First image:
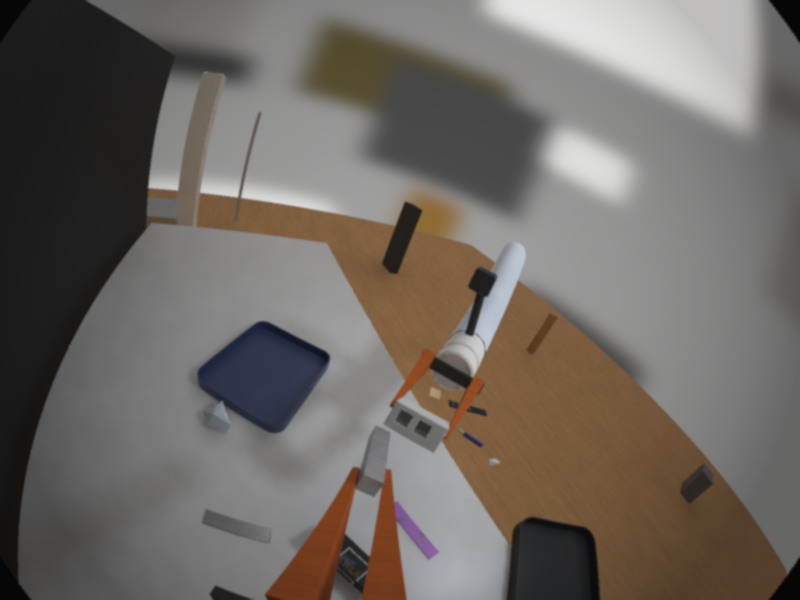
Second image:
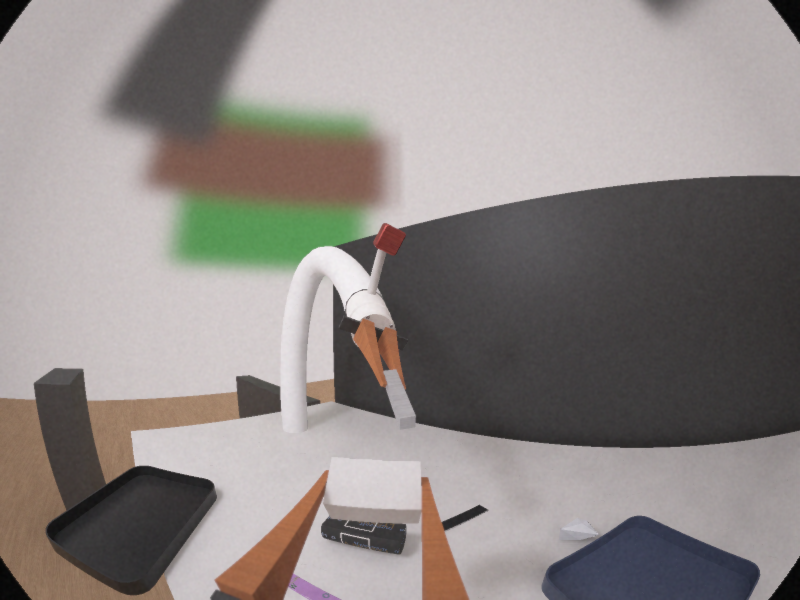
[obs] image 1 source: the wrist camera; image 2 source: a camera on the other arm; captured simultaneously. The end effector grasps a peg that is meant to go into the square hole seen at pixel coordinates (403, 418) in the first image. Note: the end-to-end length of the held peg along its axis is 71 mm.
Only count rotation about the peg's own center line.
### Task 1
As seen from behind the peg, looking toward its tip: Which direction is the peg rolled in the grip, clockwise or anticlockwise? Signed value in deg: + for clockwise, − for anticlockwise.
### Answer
27
